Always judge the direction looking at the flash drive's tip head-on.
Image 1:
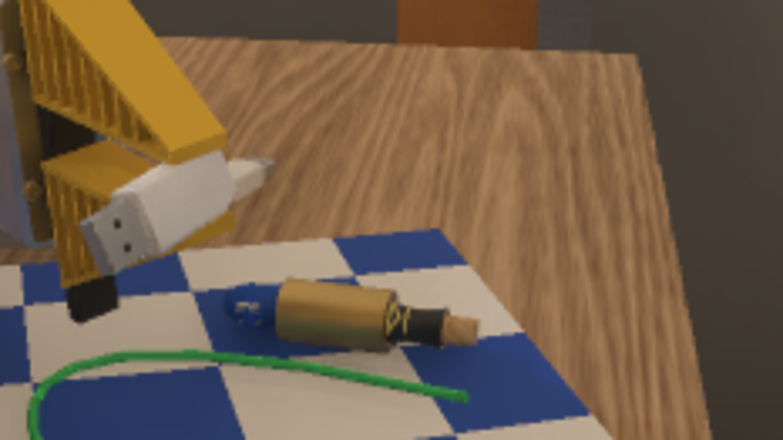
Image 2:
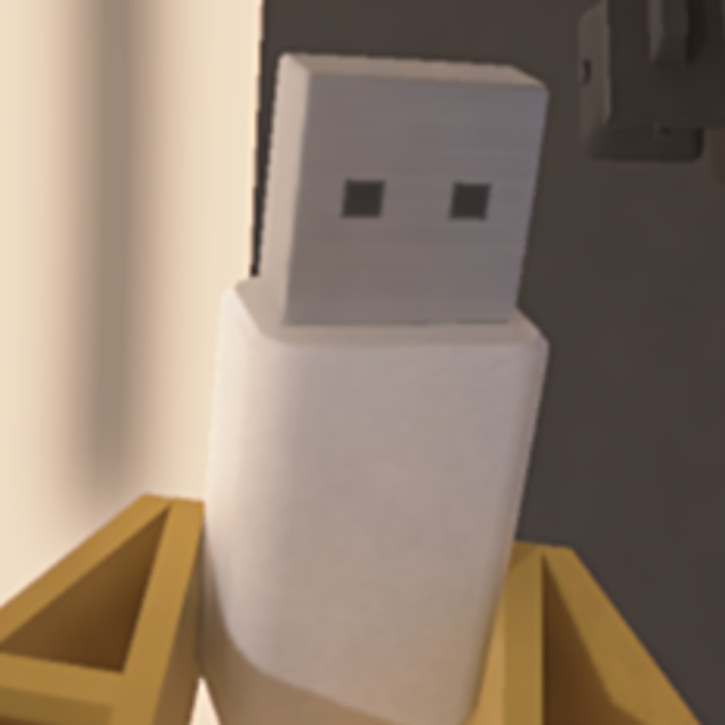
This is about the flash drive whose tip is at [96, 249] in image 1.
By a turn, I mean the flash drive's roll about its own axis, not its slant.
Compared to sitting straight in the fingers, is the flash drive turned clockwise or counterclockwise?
Counterclockwise
